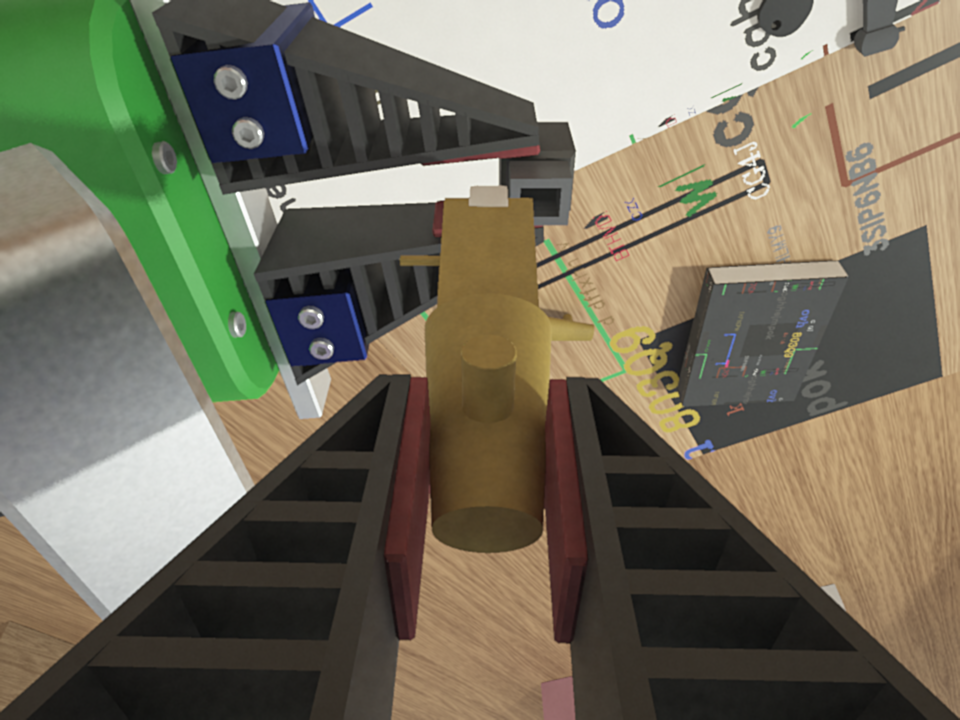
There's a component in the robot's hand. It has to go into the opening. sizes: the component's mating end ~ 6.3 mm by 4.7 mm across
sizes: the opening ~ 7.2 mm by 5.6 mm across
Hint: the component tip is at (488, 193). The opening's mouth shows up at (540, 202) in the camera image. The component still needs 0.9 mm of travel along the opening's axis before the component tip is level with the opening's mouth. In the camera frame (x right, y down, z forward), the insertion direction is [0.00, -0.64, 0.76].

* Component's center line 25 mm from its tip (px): (488, 269)
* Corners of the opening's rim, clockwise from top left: (520, 188), (561, 188), (559, 216), (519, 216)
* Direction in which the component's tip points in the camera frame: [0.01, -0.64, 0.77]
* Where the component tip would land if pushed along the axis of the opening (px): (488, 190)

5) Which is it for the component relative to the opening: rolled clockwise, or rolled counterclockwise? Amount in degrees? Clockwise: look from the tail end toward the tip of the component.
Clockwise, 0.4°

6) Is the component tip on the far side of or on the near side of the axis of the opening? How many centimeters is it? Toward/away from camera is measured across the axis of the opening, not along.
Near side, 0.33 cm

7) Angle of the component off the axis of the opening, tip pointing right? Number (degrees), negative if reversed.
0.6

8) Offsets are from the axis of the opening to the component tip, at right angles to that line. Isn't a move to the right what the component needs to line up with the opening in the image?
Yes

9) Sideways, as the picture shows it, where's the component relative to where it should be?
Too far left
